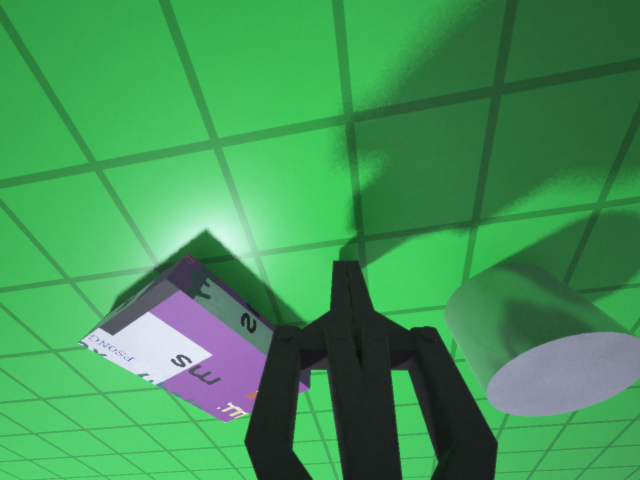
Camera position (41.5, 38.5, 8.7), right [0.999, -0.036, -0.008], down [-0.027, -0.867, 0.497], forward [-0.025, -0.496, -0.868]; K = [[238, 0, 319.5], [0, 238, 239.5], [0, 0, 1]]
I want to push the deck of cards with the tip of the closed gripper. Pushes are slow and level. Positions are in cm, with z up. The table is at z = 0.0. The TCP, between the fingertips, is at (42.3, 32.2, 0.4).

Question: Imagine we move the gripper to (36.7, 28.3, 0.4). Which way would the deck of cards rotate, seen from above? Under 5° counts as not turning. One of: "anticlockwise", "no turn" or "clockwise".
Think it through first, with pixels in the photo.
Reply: The push goes from (345, 270) to (235, 333).
In the photo, it goes mostly left.
The center of mass is at (210, 351). Projected to the push's height, it's at (213, 343).
The push's line passes through the center of mass.
Pushing left, through the center of mass, slides it with almost no turn.
Answer: no turn

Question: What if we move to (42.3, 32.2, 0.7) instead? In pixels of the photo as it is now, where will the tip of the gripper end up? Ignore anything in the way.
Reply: (345, 274)
